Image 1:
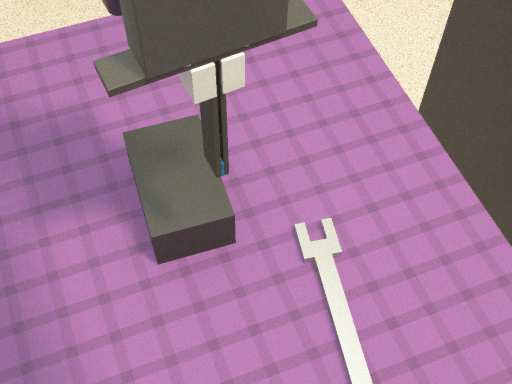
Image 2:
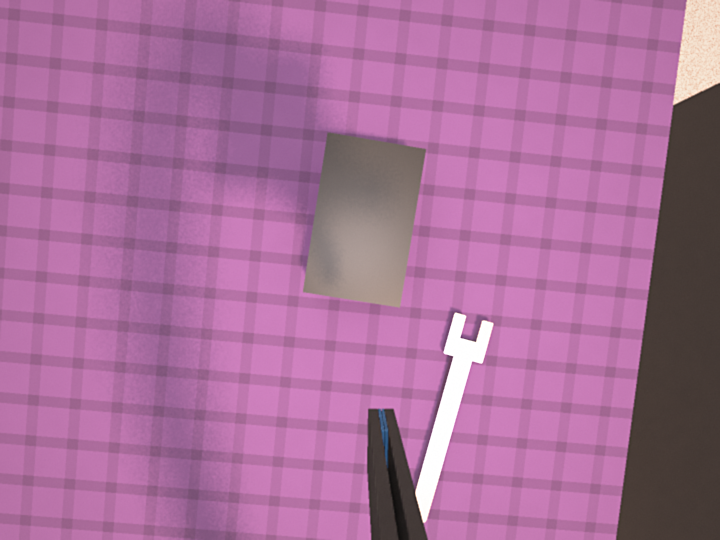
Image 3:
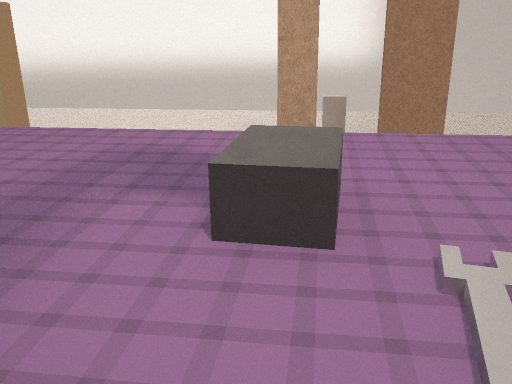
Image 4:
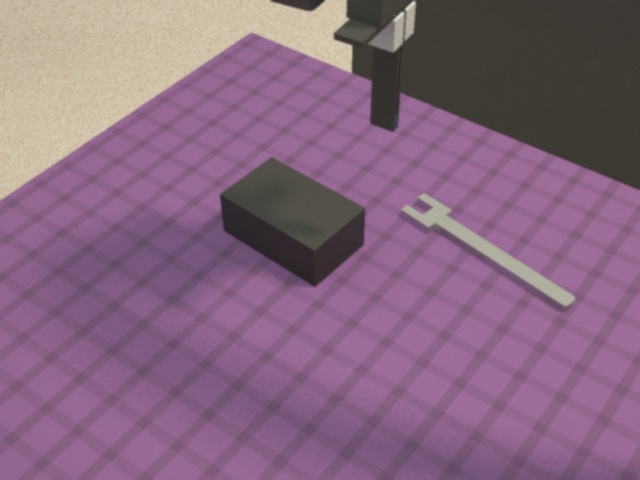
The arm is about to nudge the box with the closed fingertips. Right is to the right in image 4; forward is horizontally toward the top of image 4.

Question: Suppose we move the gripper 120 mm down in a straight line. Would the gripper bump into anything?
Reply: No.
